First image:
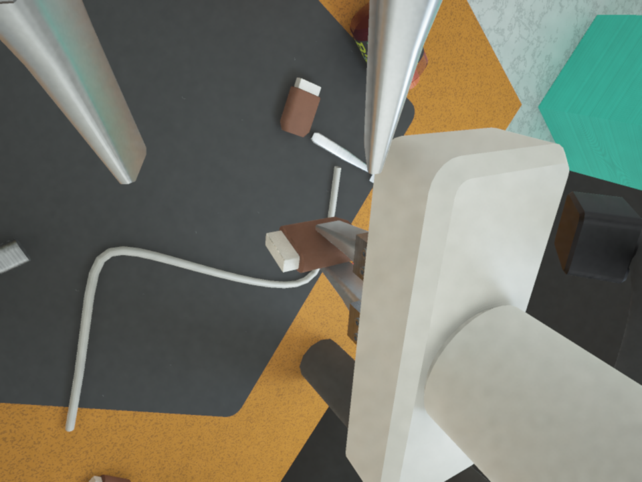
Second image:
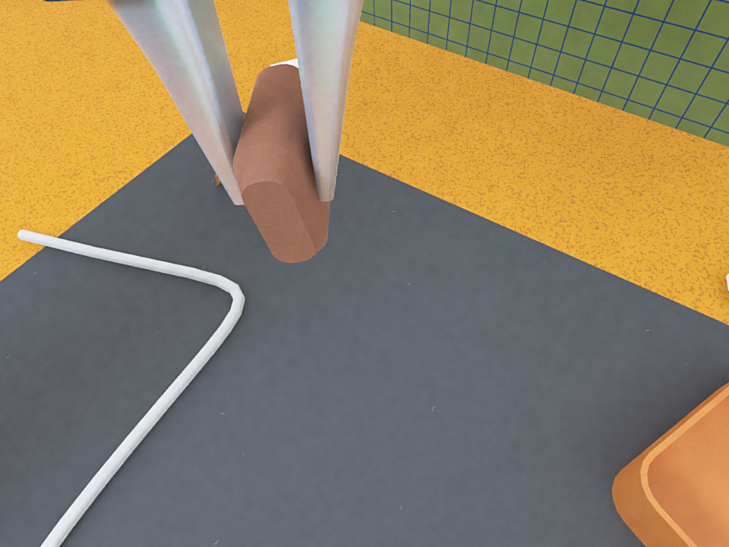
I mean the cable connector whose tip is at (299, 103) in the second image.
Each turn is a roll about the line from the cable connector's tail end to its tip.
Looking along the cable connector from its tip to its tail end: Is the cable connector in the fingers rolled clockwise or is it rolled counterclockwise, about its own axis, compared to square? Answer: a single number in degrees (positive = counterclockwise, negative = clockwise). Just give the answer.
-11
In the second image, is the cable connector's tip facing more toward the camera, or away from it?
Away
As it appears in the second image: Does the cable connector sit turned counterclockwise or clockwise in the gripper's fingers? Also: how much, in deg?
Counterclockwise, 11°
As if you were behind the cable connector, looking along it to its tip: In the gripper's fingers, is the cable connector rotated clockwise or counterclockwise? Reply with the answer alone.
Counterclockwise
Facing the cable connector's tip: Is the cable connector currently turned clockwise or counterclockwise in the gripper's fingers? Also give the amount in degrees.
Clockwise, 11°
